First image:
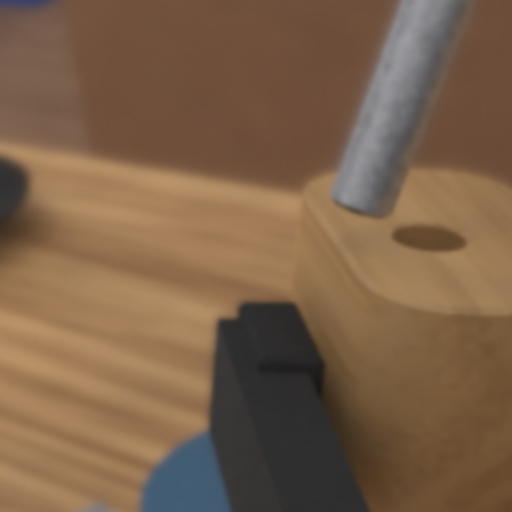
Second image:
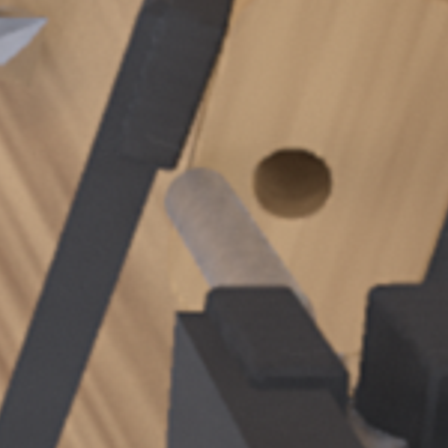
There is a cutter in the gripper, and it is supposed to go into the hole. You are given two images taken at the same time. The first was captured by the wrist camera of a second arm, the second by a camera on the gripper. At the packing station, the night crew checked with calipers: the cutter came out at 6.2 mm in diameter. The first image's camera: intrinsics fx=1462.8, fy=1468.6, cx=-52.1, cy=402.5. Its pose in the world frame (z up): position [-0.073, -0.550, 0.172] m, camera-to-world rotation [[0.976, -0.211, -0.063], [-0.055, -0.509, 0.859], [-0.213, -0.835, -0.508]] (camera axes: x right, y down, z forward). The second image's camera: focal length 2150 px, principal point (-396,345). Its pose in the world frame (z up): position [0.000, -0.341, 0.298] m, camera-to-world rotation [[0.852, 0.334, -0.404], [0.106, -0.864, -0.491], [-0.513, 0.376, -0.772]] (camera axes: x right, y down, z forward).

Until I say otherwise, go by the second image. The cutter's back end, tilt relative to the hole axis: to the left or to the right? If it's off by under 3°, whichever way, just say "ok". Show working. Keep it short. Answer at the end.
Leading end at (196,196)
20 mm back along its center line: (244,271)
If it were straight, that would be at (178,277)
The difference has a component of 64.0 px to the right
At about 12.09 px/mm, that's 64.0 / 12.09 = 5.3 mm
Its back end leans asin(5.3 / 20) = 15° that way, so its leading end points to the left
Answer: right
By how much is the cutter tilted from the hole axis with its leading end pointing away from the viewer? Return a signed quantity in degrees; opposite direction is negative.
3
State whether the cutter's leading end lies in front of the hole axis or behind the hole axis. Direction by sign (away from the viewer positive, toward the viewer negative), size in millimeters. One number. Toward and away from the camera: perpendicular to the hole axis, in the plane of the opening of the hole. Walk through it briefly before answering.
The second image: leading end at (196,196), hole at (292,184)
The first image: leading end at (358,209), hole at (429,236)
Let g be the gap along the axis, d the offset away from the second image's camera, and s the offset to the right in the second image
s ≈ -8.3 mm
In the second image it looks 1.9 mm out along the axis: 0.34 g + 0.94 d + 0.05 s = 1.9
In the first image it looks 1.7 mm out along the axis: 0.93 g - 0.32 d + 0.17 s = 1.7
Solving: g = 3.7 mm, d = 1.1 mm
Answer: 1.1
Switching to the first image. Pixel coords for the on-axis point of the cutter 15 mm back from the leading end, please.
(416,56)
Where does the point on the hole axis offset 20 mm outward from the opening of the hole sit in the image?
(462,33)
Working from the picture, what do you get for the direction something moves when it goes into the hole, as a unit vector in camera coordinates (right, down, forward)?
[0.00, 0.88, 0.48]
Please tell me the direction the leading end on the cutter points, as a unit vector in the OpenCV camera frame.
[-0.25, 0.89, 0.38]
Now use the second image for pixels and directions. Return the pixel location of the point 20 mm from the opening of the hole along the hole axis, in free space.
(282,263)
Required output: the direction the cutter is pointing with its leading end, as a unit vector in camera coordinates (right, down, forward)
[0.05, -0.38, 0.92]
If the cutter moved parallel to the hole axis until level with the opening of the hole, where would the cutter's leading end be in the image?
(199,183)
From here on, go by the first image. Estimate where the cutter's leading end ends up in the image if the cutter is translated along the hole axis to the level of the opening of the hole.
(353,246)
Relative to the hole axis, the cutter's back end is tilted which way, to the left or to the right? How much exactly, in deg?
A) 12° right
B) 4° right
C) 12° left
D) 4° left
A
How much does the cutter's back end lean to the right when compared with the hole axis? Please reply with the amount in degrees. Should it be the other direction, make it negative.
12
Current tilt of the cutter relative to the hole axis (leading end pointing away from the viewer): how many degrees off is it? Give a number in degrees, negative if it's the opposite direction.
-10
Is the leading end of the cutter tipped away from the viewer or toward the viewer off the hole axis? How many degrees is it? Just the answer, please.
toward, 10°
